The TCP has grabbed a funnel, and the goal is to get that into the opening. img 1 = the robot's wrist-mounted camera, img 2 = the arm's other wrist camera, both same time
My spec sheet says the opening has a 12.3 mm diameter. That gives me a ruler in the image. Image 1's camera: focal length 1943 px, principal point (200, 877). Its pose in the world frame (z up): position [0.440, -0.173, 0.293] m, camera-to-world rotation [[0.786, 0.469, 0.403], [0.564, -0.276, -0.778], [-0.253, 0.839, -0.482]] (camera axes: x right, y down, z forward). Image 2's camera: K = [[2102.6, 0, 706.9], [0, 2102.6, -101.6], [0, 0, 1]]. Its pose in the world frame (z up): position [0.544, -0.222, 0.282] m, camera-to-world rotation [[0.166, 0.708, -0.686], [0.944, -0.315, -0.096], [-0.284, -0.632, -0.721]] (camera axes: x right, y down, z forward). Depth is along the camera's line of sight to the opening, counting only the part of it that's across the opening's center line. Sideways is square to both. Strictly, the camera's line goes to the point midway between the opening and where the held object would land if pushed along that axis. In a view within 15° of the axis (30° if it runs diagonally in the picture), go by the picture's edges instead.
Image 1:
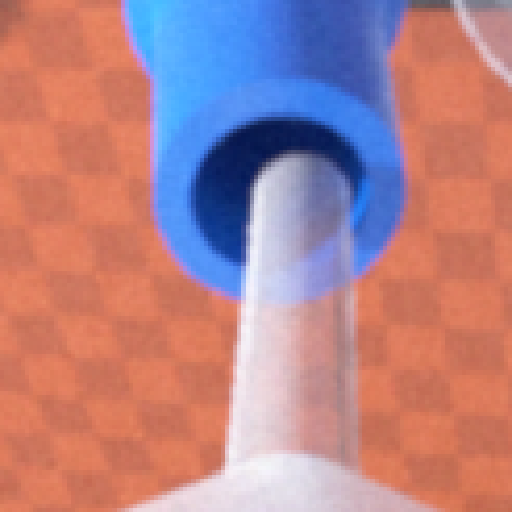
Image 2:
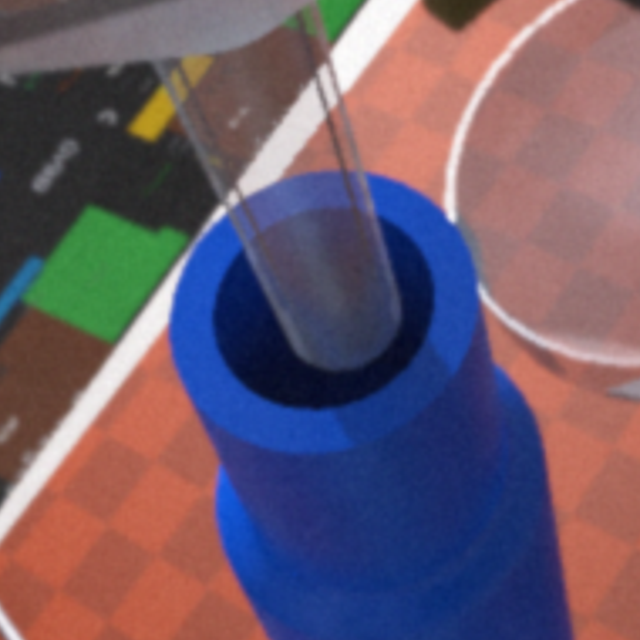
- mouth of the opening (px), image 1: (279, 197)
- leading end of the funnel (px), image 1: (302, 197)
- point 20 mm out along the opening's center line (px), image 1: (293, 384)
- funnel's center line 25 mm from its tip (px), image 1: (294, 437)
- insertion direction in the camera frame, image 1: [-0.02, -0.79, 0.61]
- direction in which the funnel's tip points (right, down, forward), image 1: [0.05, -0.79, 0.61]
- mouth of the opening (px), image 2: (324, 305)
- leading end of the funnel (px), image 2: (344, 317)
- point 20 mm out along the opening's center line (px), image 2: (264, 123)
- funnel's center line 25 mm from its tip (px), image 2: (246, 59)
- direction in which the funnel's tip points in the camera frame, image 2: [0.05, 0.63, 0.78]
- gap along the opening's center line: 0.4 mm
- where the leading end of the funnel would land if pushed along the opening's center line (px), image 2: (345, 320)
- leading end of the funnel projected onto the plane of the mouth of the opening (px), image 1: (302, 194)
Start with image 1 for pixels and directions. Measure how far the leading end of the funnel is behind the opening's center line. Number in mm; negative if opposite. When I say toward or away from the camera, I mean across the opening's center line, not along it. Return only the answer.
0.0
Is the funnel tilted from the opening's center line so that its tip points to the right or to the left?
right
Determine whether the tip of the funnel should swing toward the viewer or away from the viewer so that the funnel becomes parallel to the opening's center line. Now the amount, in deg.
toward, 0.4°
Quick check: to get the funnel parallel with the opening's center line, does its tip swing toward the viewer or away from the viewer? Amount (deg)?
toward, 0.4°
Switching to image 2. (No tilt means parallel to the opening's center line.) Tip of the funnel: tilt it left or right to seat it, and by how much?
Left by 1.6°
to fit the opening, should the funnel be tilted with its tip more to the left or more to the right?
left
